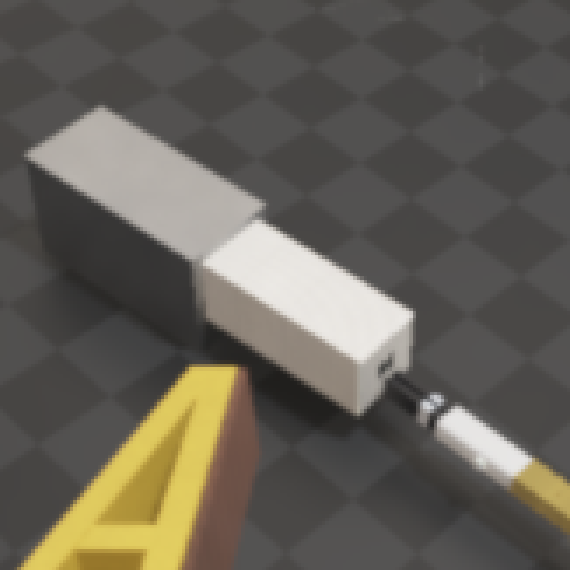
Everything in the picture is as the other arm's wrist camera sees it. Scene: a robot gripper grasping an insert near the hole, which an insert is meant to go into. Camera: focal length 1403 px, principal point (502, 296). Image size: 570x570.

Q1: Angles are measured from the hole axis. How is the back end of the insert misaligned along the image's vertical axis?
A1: Tilted down
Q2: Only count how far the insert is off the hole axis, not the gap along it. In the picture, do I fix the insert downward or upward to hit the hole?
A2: Fix it upward in the picture.
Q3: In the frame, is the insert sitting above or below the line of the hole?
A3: Below
